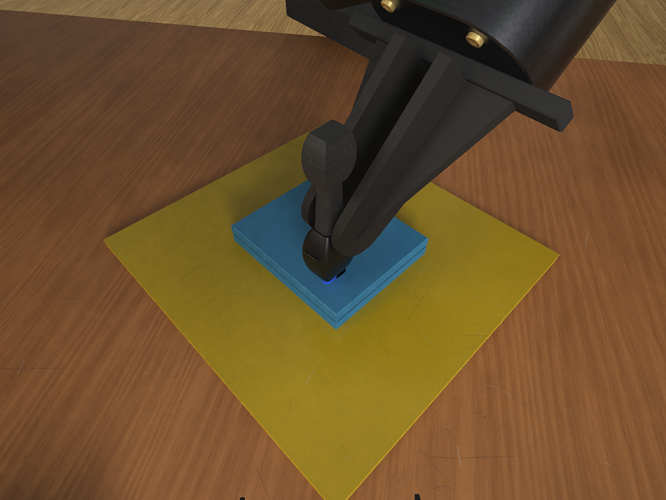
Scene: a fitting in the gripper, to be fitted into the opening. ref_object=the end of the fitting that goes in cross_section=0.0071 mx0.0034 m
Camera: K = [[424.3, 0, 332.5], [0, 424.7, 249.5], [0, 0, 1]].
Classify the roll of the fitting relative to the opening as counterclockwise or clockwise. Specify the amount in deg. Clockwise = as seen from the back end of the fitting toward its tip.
counterclockwise, 2°
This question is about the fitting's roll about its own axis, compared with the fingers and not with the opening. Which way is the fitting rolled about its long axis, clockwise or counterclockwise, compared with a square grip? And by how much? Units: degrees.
counterclockwise, 8°
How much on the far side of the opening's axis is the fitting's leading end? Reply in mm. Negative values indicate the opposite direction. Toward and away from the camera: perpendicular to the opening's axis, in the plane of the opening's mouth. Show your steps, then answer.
Tip at [329, 278], opening at [337, 272]
Gap along the axis ≈ 0.1 mm
Pushed straight in, it lands at [329, 278]
Its miss has a component of 6.7 px toward the camera
Scale that way ≈ 1.86 px/mm
Offset = 6.7 / 1.86 = 3.6 mm
Final answer: -3.6
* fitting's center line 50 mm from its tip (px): [329, 184]
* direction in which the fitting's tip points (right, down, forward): [0.00, 0.67, 0.74]
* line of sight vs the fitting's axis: 38°
